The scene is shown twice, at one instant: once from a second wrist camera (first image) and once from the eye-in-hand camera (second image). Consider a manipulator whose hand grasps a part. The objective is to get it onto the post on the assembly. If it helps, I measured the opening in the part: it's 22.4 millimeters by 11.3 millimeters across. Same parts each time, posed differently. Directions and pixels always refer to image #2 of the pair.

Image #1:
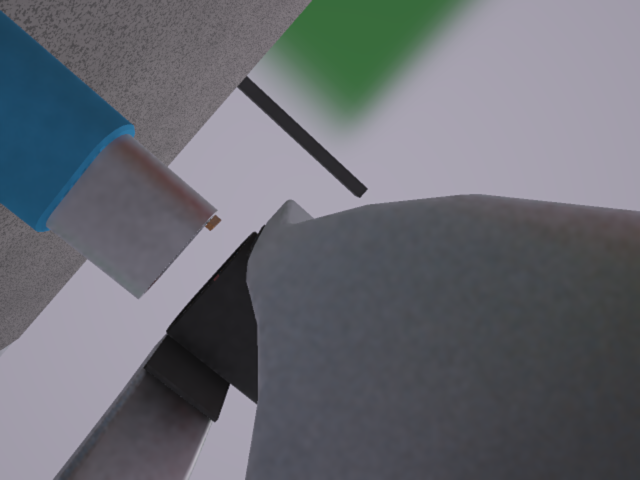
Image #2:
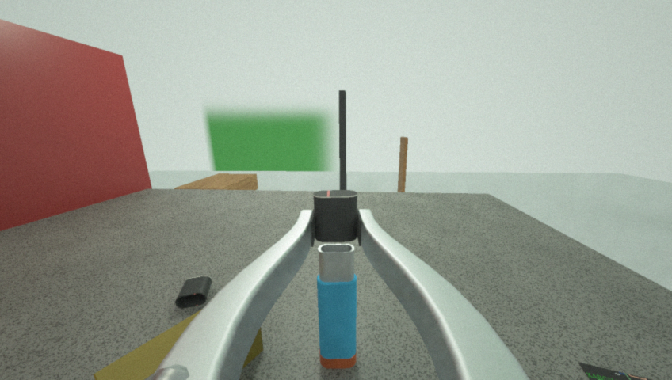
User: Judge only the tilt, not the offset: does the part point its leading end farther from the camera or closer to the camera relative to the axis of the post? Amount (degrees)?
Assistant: 0 degrees
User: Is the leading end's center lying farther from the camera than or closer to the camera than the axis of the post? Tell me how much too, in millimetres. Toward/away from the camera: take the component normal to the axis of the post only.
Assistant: 0.0 mm
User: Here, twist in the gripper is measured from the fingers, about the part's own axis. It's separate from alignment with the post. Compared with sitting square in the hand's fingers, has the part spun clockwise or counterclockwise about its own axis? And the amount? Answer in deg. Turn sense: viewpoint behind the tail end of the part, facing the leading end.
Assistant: 0 degrees
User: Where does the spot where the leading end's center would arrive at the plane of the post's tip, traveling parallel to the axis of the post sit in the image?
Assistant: [336, 248]

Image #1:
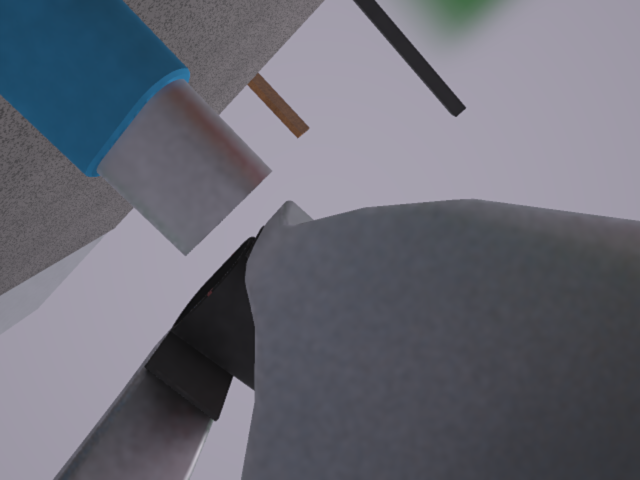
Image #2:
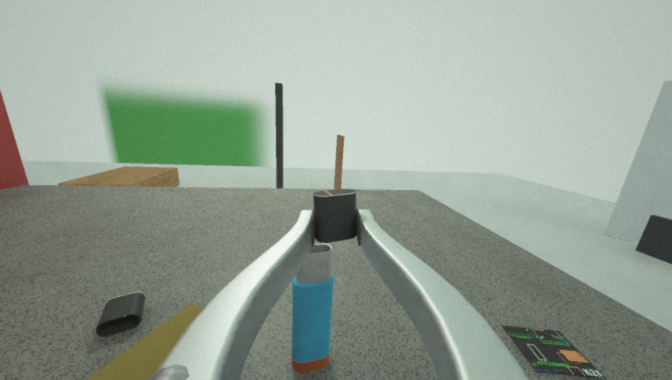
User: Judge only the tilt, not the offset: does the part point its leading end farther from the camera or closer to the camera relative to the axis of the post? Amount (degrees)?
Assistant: closer, 4 degrees
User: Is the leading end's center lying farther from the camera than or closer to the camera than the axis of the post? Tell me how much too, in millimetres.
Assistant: farther, 3.1 mm
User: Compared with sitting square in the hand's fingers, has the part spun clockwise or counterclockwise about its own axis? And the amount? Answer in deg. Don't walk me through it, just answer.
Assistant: counterclockwise, 18 degrees
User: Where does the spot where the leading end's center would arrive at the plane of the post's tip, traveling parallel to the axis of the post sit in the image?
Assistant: [335, 246]
